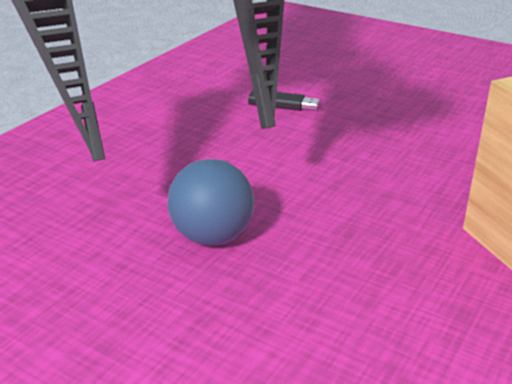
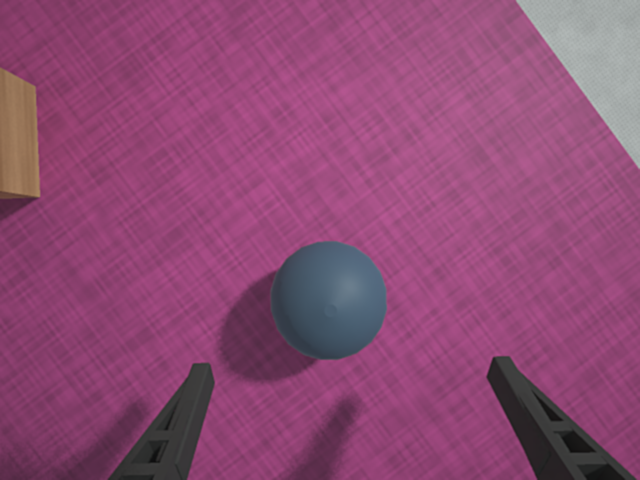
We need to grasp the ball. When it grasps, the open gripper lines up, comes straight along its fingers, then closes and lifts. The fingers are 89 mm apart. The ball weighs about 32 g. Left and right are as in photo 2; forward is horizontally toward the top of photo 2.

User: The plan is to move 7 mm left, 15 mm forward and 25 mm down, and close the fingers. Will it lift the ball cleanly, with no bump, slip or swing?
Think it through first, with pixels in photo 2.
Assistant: Open fingertips: [214, 311] and [440, 306]
Their height above the table: 27 mm
Way in: clear.
The fingers overlap it by 19 mm from their tips.
Width at the pads: 44 mm
Once gripped, the pads press on it about 15° from head-on.
Weight: about 32 g
Center of mass: [328, 298]
The pads can hold that.
Answer: Yes.

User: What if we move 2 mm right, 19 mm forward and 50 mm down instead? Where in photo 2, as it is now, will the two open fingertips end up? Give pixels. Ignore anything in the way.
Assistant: [249, 291] and [439, 287]

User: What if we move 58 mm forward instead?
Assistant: [213, 192] and [488, 187]

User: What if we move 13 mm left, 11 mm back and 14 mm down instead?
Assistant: [189, 387] and [433, 382]

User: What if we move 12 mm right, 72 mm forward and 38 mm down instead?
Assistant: [266, 173] and [471, 169]

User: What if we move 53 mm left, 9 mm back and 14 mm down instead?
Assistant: [79, 383] and [325, 377]

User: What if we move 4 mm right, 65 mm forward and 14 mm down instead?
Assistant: [235, 179] and [480, 174]

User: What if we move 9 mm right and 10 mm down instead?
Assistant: [247, 361] and [499, 355]
